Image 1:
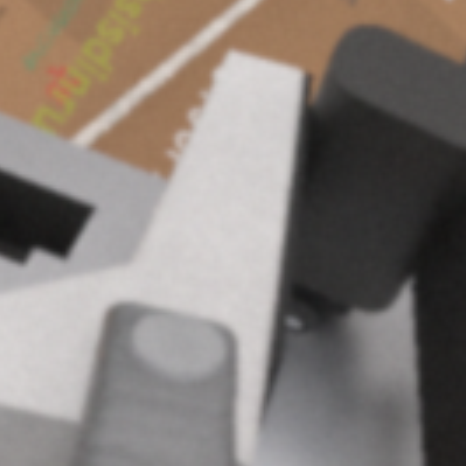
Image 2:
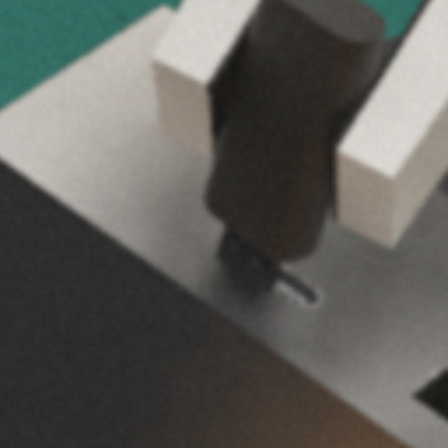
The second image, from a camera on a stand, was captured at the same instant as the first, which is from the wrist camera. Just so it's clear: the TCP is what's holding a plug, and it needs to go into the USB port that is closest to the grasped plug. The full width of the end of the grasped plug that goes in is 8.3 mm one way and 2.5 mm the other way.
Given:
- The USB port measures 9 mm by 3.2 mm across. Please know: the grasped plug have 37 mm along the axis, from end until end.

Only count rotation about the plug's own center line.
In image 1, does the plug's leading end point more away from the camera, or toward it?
Away
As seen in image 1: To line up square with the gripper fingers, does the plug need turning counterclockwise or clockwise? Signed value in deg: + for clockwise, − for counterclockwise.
-13
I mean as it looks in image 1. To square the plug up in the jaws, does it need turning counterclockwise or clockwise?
Counterclockwise
